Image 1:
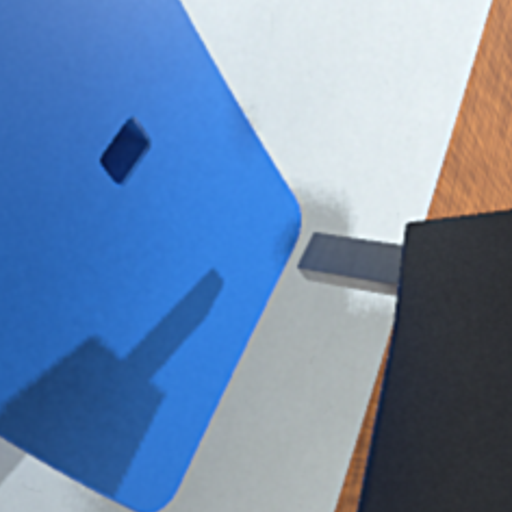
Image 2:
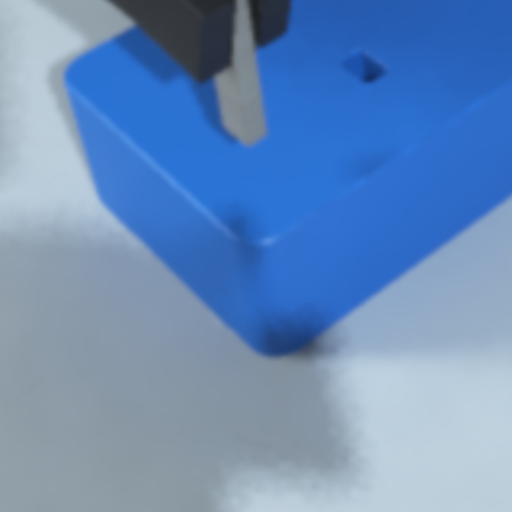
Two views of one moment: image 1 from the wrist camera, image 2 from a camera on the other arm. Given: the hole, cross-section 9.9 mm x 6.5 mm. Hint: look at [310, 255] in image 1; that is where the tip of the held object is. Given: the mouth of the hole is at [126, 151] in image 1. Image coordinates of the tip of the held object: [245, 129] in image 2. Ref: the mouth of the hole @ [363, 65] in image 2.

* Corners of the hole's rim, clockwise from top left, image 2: [338, 61], [360, 48], [389, 69], [367, 83]
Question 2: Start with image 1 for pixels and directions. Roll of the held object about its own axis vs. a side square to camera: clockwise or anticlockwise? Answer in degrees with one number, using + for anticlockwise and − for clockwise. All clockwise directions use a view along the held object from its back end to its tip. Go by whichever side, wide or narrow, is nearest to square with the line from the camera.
-29
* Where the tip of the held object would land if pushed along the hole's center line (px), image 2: [252, 176]
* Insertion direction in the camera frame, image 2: [0.04, 0.68, 0.73]
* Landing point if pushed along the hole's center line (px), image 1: [253, 245]
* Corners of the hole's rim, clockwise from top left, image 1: [132, 115], [151, 142], [120, 188], [99, 161]
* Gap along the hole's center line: 14.0 mm
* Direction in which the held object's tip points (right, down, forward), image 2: [0.04, 0.68, 0.73]
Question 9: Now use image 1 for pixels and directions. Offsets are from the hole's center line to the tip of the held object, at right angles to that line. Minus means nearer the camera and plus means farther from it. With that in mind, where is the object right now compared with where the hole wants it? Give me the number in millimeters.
+38.5 mm
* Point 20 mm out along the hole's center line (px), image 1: [217, 164]
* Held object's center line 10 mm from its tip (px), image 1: [355, 263]
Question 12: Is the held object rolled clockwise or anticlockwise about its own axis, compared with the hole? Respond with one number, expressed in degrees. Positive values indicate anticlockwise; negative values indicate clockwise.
0
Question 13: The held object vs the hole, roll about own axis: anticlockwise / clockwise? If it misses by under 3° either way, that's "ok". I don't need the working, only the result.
ok
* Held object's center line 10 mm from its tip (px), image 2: [239, 94]
